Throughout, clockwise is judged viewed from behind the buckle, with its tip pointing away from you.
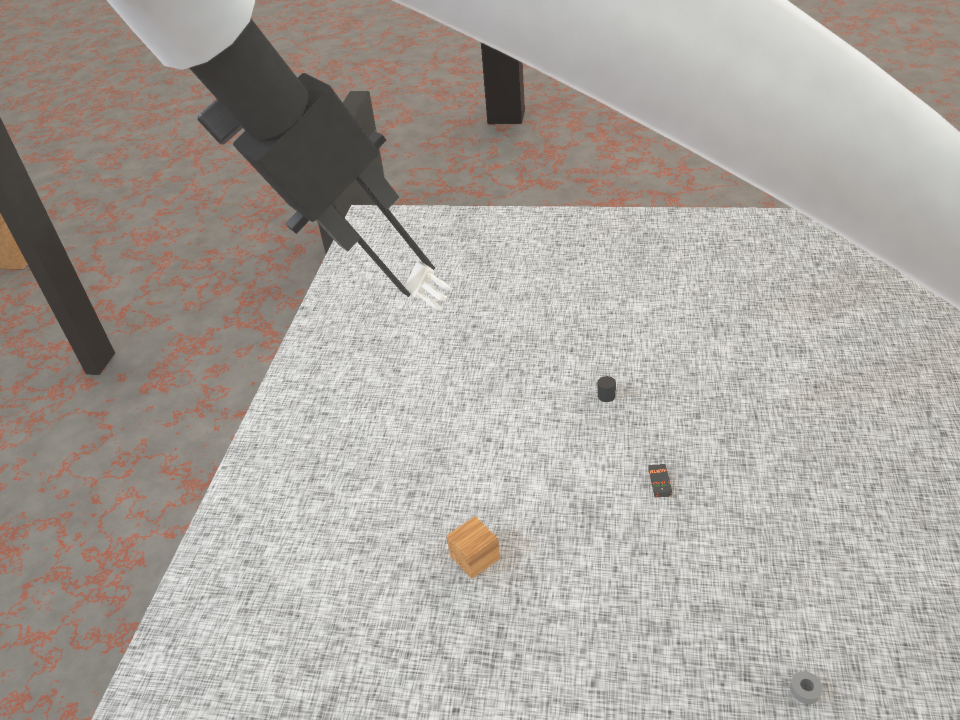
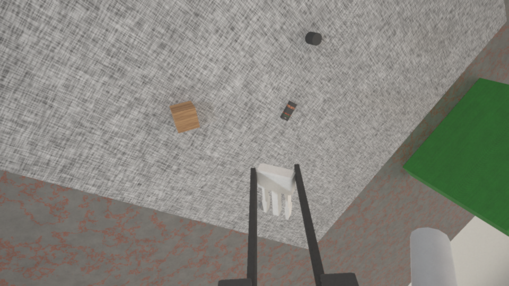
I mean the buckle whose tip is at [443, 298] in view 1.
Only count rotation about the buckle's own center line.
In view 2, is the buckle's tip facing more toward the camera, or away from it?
Away
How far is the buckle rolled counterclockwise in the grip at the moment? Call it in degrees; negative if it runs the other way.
-25
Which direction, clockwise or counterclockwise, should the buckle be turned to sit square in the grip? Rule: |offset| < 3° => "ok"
Counterclockwise
